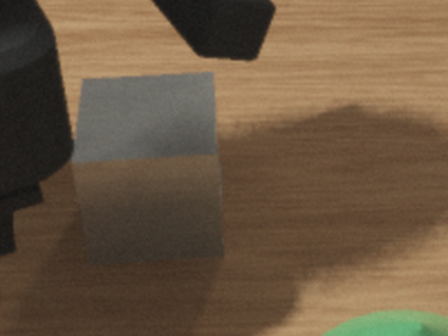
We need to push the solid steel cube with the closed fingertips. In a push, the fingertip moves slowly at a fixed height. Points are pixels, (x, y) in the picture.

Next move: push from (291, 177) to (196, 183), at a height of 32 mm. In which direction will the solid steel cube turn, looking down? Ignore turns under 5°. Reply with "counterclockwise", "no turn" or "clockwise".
clockwise
